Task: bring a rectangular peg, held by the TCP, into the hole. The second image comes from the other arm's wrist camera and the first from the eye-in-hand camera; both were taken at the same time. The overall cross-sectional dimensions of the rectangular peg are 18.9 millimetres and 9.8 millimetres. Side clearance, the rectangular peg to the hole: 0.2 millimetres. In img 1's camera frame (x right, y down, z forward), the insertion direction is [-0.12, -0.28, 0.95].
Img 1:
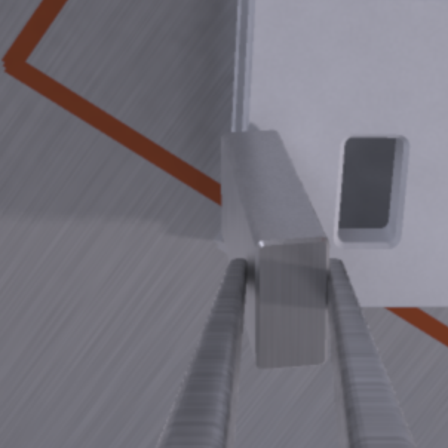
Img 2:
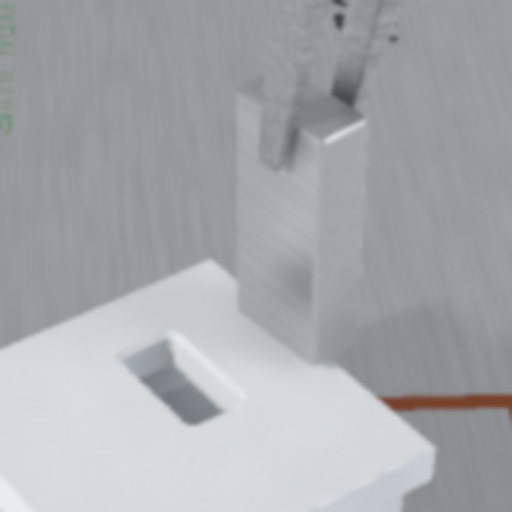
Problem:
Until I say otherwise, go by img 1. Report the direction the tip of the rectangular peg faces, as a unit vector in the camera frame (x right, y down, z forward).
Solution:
[-0.16, -0.28, 0.95]

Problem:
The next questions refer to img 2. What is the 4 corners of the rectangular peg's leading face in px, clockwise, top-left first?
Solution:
x=237, y=309, x=279, y=286, x=355, y=343, x=313, y=367

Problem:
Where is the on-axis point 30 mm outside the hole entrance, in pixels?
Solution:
x=184, y=220

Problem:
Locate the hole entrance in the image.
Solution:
x=180, y=376

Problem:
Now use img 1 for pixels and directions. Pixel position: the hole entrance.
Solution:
x=371, y=192

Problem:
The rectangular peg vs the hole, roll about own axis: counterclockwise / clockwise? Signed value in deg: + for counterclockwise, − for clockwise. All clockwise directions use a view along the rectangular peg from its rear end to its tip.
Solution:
3

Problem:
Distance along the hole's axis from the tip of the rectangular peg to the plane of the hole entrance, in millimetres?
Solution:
1.7 mm

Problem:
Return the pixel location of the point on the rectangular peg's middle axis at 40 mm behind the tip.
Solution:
x=289, y=296

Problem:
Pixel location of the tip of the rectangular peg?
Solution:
x=250, y=183

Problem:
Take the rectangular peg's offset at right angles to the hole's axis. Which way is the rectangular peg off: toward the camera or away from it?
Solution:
Toward the camera, 9.8 mm.

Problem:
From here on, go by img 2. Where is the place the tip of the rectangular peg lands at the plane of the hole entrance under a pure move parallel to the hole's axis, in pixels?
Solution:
x=295, y=334

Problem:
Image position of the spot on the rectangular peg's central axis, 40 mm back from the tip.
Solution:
x=301, y=117

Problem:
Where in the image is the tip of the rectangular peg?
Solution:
x=295, y=326

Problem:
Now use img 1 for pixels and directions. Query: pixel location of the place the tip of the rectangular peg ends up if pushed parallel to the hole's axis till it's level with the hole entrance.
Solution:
x=249, y=180

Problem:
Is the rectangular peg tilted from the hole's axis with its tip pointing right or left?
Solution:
left

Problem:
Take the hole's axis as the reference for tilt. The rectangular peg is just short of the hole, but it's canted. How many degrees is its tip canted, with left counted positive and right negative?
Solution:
+2°

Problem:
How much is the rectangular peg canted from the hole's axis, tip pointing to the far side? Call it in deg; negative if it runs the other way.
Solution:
-1

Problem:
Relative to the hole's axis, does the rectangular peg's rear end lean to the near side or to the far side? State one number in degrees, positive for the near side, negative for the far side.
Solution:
-1

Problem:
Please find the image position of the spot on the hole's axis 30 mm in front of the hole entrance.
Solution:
x=409, y=271

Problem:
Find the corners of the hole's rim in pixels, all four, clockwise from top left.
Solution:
x=346, y=138, x=405, y=139, x=395, y=244, x=337, y=244

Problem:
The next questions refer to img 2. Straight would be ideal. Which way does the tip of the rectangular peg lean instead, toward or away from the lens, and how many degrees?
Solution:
Away from the lens, 2°

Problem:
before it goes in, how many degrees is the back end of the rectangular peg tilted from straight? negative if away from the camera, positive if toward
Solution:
+2°
